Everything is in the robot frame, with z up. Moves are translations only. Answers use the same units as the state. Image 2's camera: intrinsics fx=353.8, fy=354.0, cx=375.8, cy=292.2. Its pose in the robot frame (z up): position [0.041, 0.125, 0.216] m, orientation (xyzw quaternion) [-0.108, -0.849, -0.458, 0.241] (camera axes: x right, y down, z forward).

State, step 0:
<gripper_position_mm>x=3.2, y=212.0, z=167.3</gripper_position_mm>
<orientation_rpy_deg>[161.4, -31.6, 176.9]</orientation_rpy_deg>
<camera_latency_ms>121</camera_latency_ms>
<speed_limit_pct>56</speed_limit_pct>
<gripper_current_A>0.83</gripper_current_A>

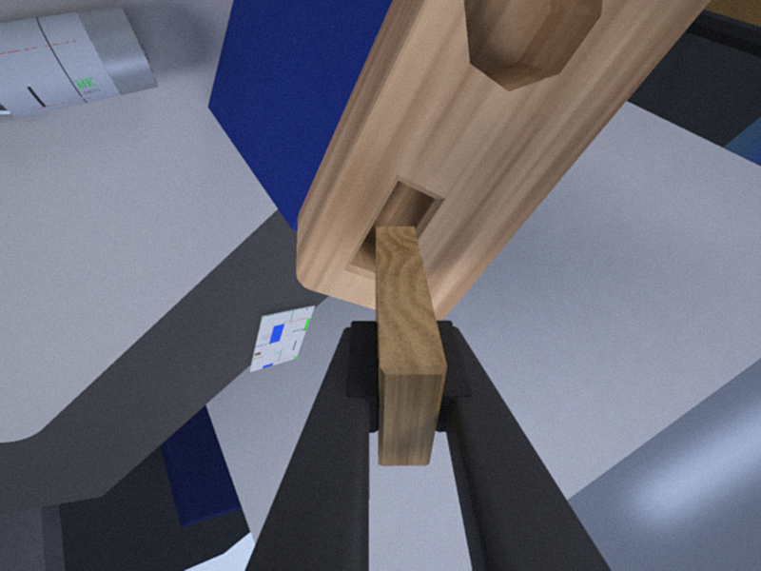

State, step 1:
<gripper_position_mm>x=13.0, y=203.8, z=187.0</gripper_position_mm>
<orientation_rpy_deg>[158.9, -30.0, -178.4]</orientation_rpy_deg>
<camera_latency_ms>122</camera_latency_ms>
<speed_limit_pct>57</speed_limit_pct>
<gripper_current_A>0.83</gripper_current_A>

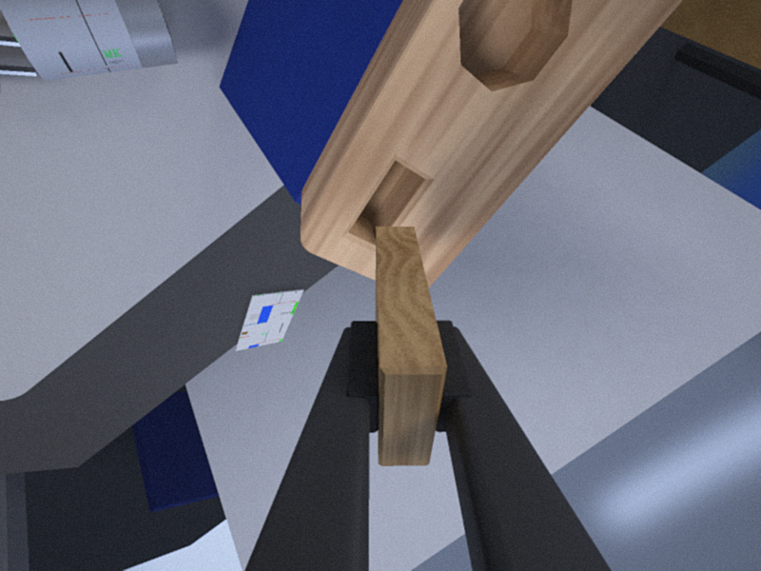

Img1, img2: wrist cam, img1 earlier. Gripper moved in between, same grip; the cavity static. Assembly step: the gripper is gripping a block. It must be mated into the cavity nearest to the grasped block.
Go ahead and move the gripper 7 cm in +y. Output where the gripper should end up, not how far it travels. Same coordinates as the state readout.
x=13.0, y=273.8, z=187.0
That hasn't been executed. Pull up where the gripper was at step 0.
x=3.2, y=212.0, z=167.3
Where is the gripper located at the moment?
x=13.0, y=203.8, z=187.0
